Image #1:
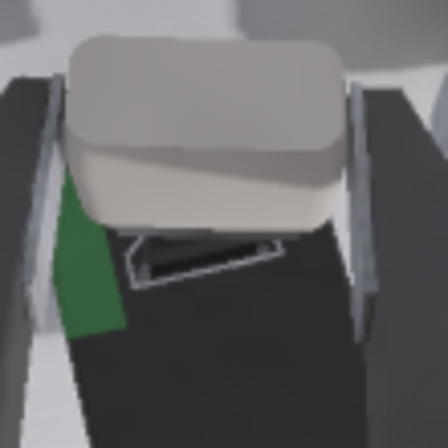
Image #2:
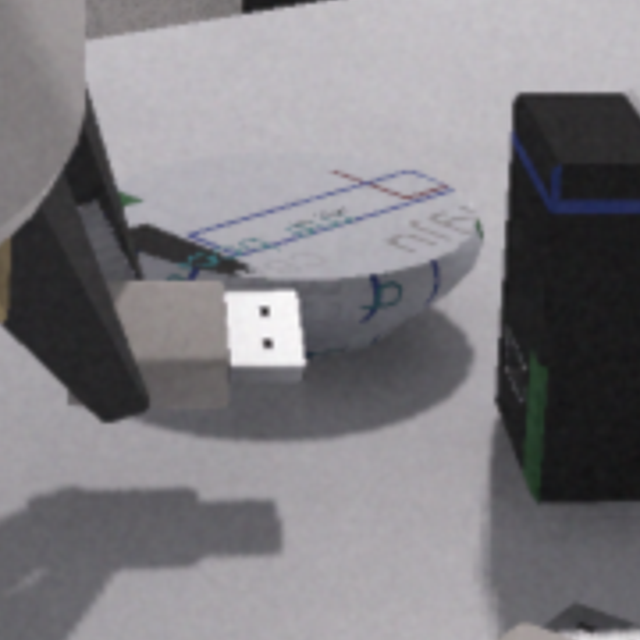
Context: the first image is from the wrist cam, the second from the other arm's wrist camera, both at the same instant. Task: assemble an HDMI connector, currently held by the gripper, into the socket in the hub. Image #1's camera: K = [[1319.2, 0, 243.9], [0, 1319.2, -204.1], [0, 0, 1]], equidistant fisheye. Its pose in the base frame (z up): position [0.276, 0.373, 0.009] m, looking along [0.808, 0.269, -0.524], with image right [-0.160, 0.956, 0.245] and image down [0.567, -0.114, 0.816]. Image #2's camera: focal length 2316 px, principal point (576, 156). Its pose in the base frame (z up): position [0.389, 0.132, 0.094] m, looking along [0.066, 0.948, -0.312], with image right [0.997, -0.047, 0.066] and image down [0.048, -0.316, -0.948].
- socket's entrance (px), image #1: (201, 245)
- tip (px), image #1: (209, 211)
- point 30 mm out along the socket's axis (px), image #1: (196, 156)
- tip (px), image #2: (300, 341)
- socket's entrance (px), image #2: (515, 366)
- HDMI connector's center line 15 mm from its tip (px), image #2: (175, 343)
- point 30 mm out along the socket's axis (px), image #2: (273, 370)
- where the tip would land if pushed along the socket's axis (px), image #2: (517, 338)
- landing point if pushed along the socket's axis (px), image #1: (211, 281)
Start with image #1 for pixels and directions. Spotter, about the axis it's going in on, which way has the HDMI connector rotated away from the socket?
Clockwise
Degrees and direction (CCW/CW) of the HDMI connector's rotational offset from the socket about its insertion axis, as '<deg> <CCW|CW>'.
15 CW
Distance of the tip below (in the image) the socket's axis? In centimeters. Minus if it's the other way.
0.36
